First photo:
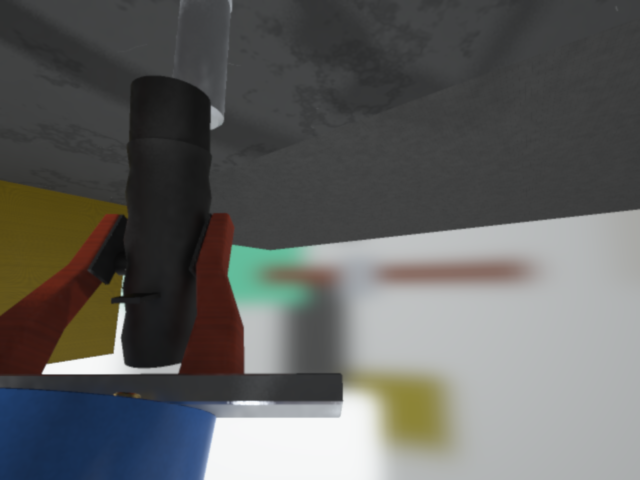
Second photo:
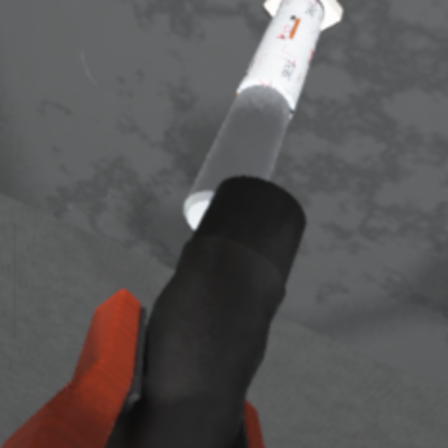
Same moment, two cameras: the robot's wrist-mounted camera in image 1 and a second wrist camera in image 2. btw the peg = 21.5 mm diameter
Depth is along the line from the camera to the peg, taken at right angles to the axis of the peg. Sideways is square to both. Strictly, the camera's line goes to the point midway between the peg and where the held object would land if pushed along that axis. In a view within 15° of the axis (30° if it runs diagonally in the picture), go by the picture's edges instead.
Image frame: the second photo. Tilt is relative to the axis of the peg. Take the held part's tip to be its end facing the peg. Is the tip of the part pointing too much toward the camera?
Yes

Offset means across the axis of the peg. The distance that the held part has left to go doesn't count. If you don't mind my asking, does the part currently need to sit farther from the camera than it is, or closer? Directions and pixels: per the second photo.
farther

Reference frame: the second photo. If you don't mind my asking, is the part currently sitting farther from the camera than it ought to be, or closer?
closer

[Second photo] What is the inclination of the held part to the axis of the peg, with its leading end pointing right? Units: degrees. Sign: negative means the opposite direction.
3.6
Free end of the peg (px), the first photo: (197, 119)
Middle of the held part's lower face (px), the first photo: (173, 96)
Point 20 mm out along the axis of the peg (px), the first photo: (193, 162)
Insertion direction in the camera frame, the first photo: [-0.01, -0.98, 0.18]
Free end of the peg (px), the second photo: (215, 223)
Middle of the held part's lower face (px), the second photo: (259, 208)
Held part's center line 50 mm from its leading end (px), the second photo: (184, 383)
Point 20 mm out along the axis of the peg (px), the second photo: (193, 277)
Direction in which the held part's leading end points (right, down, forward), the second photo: [0.41, -0.61, 0.68]
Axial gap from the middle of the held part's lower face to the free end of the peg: 0.23 cm
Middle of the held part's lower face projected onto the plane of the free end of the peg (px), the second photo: (261, 203)
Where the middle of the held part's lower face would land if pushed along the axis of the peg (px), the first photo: (173, 90)
